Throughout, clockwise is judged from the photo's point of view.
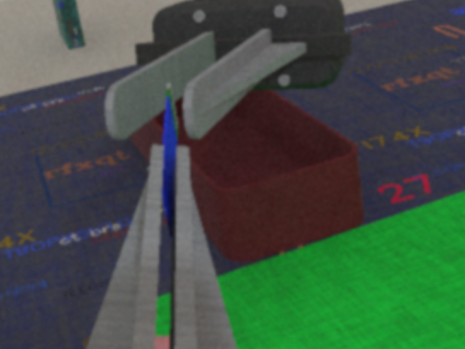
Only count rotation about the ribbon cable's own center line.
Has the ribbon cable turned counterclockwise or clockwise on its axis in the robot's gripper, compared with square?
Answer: counterclockwise
